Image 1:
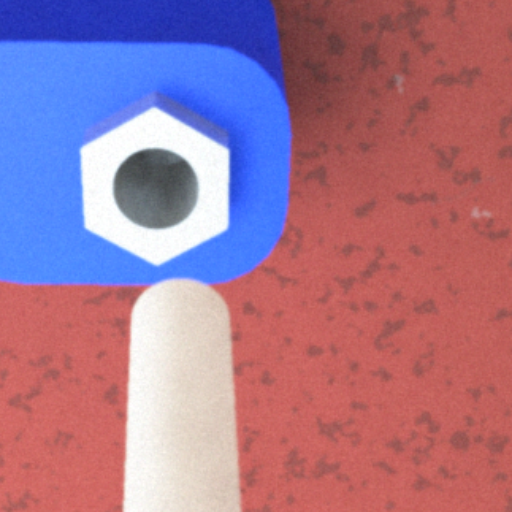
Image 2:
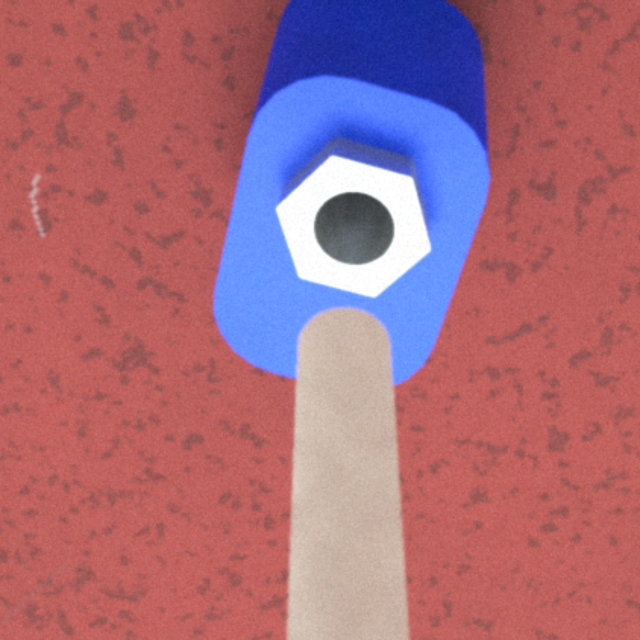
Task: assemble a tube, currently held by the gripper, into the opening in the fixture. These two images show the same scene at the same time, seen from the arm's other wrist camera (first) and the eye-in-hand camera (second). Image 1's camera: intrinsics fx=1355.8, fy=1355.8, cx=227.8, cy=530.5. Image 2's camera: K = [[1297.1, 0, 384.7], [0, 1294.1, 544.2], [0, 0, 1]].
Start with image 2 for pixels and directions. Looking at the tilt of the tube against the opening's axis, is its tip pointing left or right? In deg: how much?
3.8° left
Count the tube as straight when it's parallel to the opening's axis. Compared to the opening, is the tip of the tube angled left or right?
Left.
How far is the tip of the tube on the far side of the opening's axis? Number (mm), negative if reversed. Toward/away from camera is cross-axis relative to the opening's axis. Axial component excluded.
-3.4
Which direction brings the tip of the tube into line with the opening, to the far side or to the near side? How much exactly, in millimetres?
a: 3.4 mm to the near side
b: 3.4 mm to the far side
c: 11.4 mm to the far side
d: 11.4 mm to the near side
b
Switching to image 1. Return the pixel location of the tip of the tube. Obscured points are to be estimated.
(181, 321)
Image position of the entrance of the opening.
(155, 189)
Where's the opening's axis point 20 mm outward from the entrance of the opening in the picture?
(150, 266)
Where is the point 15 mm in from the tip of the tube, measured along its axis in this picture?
(181, 409)
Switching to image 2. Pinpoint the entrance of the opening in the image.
(354, 229)
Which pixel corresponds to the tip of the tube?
(344, 347)
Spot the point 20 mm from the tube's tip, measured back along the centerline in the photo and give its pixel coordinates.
(345, 462)
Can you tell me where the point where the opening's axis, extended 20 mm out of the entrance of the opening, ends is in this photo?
(344, 312)
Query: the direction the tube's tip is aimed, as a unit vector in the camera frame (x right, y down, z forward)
[-0.03, -0.67, 0.75]
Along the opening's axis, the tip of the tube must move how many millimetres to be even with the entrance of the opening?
32.4 mm
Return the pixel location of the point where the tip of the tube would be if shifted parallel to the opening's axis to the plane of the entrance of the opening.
(359, 204)
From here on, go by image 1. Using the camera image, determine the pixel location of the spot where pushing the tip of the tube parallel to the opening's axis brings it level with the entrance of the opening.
(184, 188)
